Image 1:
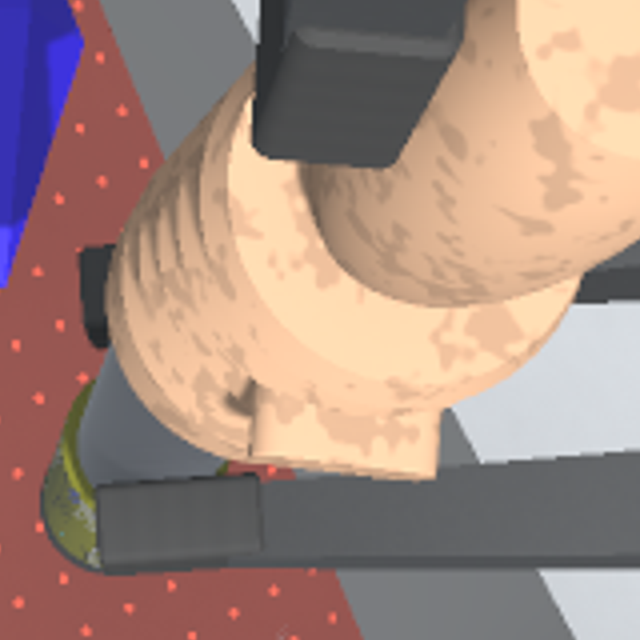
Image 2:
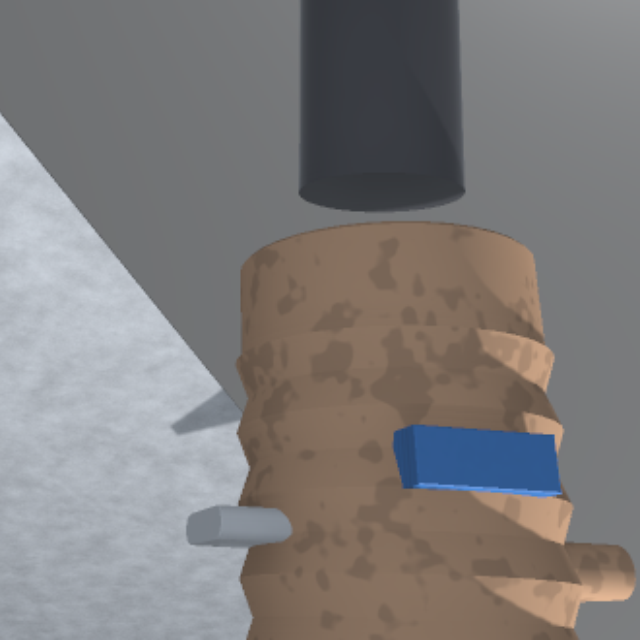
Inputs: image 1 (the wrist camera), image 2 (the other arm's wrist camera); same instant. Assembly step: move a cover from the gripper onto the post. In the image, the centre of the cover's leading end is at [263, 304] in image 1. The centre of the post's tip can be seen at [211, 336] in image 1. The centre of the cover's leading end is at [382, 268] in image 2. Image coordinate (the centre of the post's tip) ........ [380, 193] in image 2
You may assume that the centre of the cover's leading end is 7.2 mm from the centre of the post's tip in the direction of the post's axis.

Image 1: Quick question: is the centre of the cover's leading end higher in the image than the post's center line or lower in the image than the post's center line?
Higher

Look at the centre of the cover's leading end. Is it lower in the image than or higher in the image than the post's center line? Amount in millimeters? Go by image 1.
0.9 mm higher
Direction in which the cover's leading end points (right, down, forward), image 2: [0.04, -0.92, 0.38]
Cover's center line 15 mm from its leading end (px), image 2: [395, 451]
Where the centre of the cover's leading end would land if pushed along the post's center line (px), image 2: [381, 184]
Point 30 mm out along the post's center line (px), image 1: [266, 244]

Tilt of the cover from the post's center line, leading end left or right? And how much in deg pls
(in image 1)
8 deg left
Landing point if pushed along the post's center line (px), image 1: [249, 324]
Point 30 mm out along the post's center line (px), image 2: [385, 554]
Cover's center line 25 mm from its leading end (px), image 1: [371, 225]

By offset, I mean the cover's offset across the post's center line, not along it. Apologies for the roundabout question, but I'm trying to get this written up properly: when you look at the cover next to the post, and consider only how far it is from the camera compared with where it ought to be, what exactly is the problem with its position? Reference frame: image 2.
It's too close to the camera

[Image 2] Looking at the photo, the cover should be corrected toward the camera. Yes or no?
No

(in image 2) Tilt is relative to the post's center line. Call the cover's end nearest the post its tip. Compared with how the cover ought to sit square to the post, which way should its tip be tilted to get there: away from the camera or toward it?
Toward it

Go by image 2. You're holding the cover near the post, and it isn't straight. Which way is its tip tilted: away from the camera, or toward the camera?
away

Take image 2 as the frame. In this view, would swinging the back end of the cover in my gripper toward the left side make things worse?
No

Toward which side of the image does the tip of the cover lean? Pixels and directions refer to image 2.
Left
